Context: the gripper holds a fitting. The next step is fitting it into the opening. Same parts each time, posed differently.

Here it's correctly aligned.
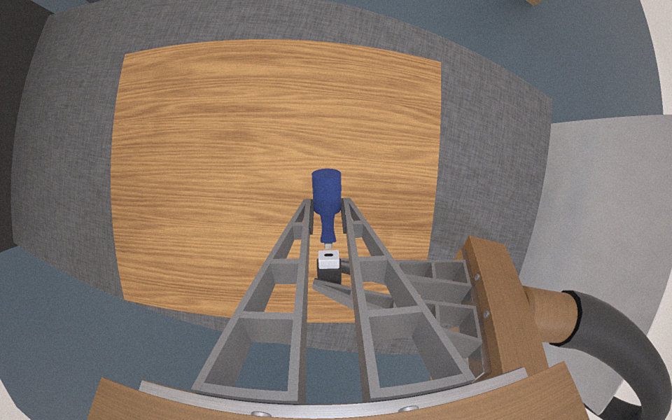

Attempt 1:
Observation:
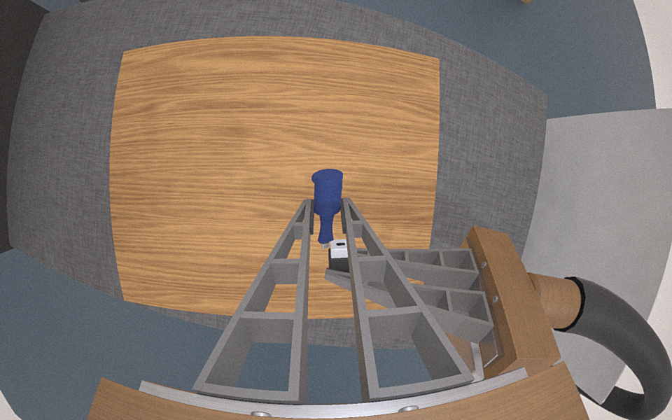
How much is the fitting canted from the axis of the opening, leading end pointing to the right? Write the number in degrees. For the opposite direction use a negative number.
-4

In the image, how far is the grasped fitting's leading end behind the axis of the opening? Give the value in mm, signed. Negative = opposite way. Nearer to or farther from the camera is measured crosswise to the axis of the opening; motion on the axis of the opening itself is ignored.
-4.1
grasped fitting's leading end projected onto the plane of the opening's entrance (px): [325, 248]

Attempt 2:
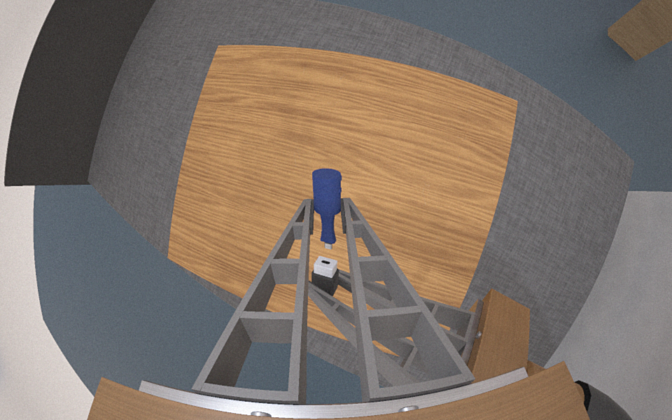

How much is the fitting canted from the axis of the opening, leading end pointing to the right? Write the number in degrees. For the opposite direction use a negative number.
3

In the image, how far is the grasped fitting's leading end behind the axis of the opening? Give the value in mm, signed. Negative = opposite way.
0.9
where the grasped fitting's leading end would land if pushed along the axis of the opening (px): [327, 261]

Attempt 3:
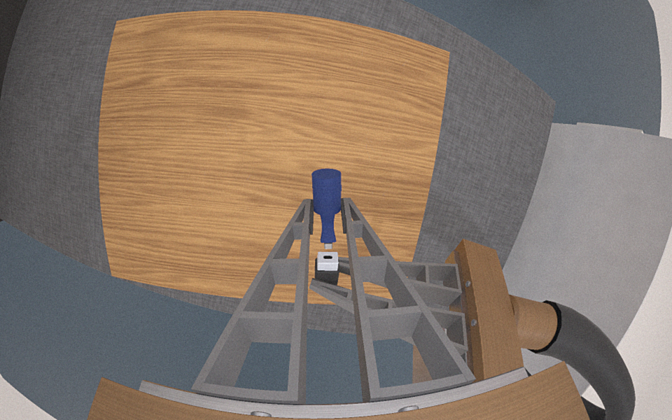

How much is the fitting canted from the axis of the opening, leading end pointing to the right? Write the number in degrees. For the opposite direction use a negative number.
5

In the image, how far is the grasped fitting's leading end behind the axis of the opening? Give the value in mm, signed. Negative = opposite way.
1.8
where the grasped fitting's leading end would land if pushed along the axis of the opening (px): [327, 255]

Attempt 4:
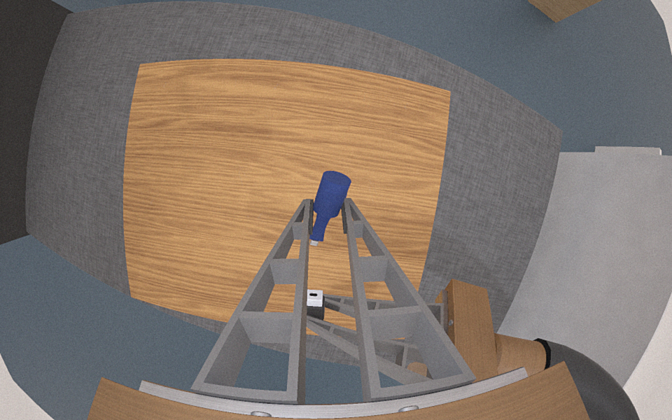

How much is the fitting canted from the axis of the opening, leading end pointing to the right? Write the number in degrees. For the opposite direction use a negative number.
-14

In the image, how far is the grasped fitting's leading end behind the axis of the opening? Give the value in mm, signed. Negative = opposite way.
6.2
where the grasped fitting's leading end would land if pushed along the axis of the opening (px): [314, 287]

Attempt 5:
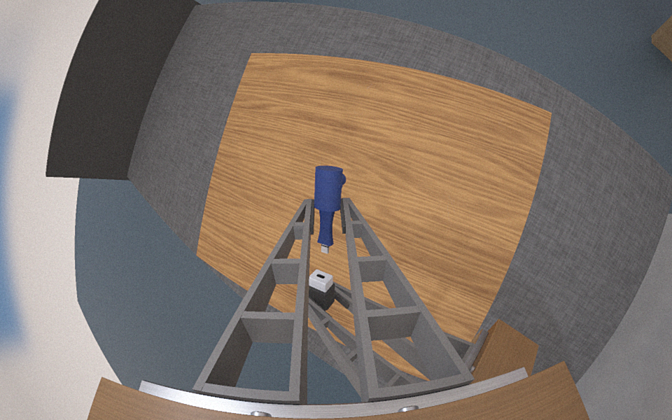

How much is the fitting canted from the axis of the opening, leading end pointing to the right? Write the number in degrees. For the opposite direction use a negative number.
-2

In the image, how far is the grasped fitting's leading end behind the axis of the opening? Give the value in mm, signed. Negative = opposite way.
-0.2
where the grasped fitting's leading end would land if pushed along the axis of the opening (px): [325, 276]

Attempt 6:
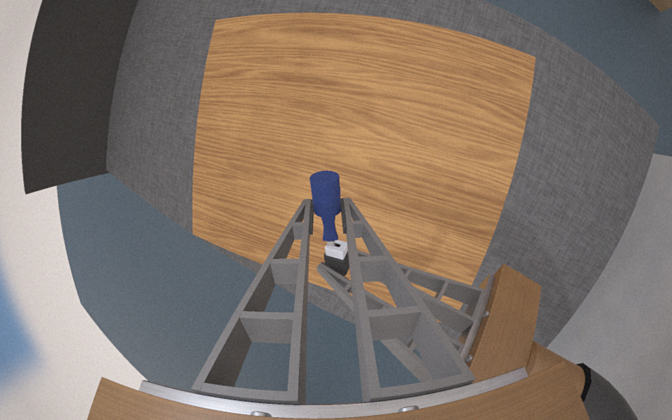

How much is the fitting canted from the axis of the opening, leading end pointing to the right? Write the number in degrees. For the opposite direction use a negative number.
0

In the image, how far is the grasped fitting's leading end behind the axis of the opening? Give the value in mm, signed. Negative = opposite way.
-5.0
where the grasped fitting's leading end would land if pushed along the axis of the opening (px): [331, 251]

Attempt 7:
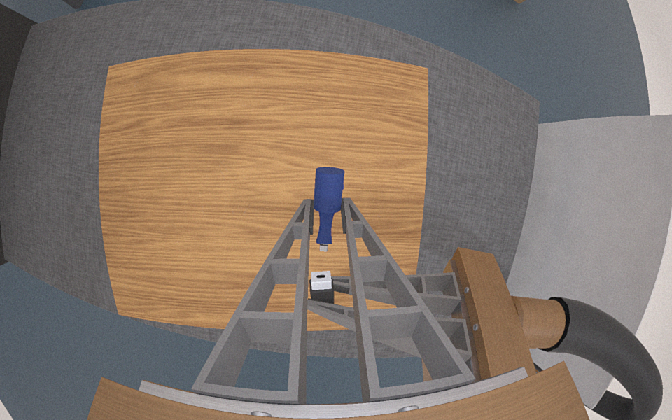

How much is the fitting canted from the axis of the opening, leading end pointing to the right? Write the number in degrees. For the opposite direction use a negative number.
-6

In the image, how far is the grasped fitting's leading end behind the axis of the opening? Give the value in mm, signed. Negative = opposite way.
2.8
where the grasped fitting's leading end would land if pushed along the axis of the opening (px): [324, 273]
